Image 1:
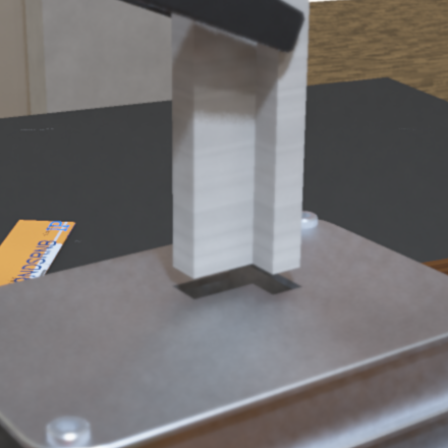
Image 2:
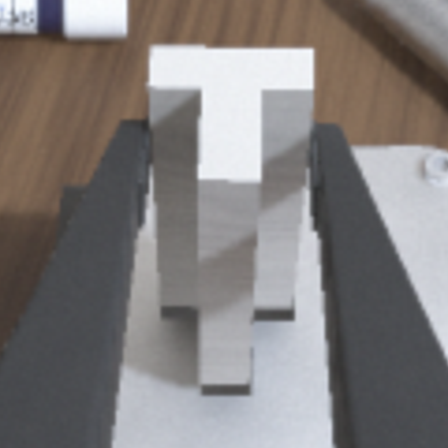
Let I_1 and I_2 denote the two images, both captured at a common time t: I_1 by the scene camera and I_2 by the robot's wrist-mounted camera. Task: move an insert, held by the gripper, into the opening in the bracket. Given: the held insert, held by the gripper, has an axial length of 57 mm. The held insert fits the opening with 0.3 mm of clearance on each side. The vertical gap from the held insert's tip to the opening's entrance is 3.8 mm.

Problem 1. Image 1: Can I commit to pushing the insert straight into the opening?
Yes. It's lined up and straight, so guide it straight in.
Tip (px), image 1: (226, 261)
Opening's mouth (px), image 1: (227, 280)
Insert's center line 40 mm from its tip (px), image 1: (229, 45)
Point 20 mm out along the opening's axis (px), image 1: (228, 177)
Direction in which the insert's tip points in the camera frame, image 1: [0.00, 0.93, 0.36]
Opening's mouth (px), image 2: (227, 337)
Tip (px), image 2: (225, 327)
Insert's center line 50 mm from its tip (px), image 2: (230, 146)
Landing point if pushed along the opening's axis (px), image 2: (225, 338)
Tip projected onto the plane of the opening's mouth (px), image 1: (226, 280)
